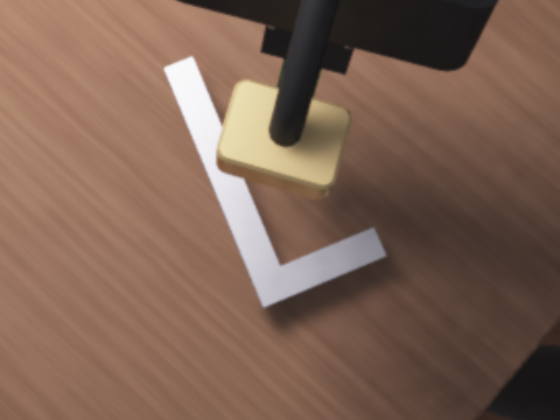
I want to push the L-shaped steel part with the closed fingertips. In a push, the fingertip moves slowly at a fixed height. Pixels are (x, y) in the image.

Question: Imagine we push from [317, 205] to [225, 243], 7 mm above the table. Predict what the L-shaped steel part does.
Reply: It slides, and turns clockwise by about 20° (seen from above).
